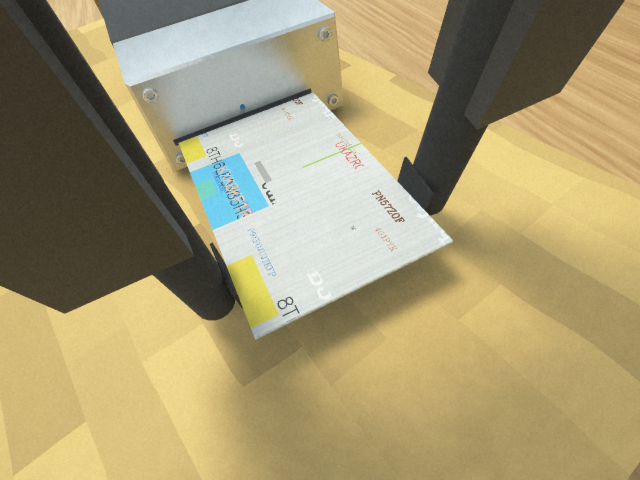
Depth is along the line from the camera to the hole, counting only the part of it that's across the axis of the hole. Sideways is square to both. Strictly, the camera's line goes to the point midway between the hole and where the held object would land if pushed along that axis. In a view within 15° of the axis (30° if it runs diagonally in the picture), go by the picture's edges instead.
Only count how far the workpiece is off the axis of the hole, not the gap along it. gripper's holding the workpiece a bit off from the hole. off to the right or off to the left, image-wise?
to the right
